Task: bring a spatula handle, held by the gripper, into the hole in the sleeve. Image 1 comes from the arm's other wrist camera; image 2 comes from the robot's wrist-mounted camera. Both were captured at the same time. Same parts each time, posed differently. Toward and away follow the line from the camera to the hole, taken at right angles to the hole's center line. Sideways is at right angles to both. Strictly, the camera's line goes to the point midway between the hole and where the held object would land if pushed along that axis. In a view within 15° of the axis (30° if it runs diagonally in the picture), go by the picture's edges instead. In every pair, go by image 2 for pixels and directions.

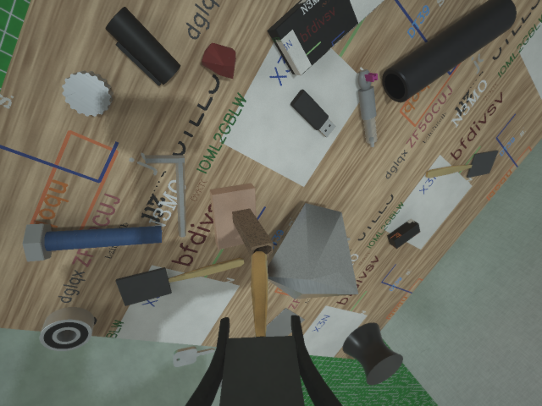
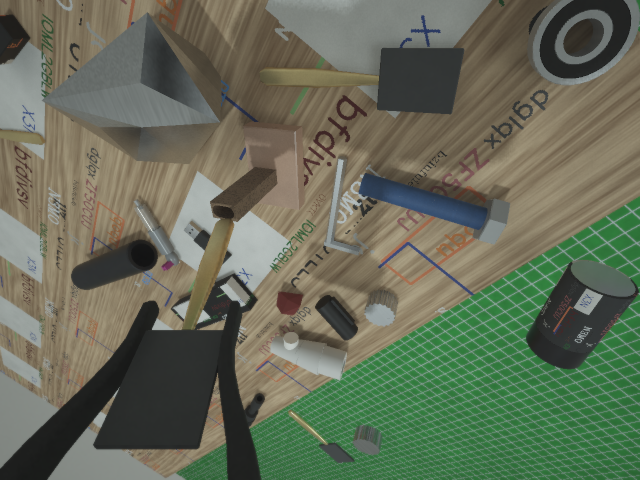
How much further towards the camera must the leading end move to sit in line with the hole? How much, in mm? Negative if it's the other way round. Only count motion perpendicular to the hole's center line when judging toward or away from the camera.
-1.5
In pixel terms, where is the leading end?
(226, 220)
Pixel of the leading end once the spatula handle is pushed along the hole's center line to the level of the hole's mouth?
(230, 216)

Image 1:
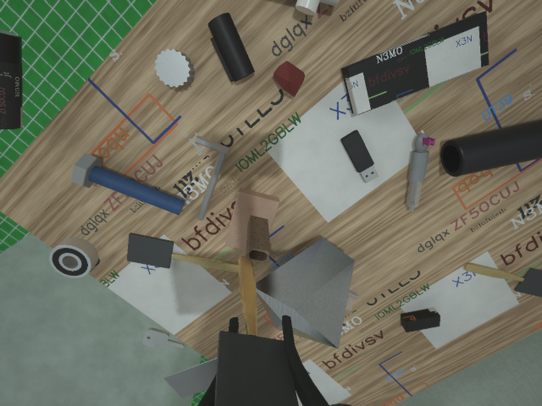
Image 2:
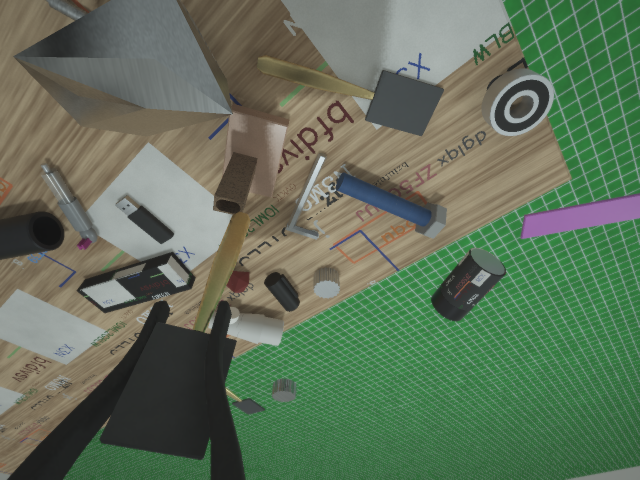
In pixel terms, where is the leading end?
(243, 214)
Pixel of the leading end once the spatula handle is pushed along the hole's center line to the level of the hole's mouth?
(244, 208)

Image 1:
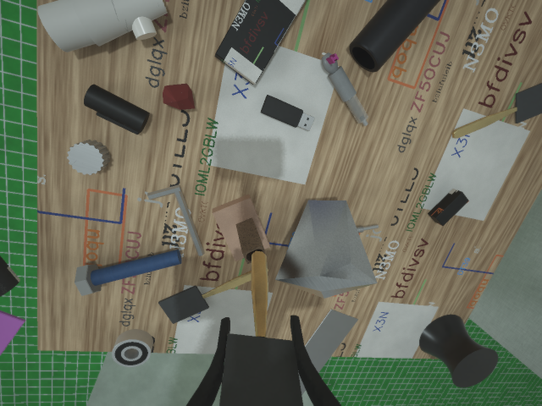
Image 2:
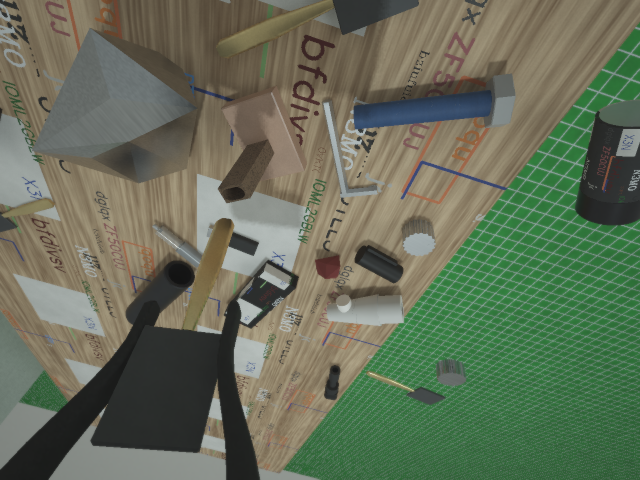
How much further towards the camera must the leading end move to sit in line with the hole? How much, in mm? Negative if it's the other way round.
8.0
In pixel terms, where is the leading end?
(226, 220)
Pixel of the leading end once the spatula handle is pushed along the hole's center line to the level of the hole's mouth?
(234, 206)
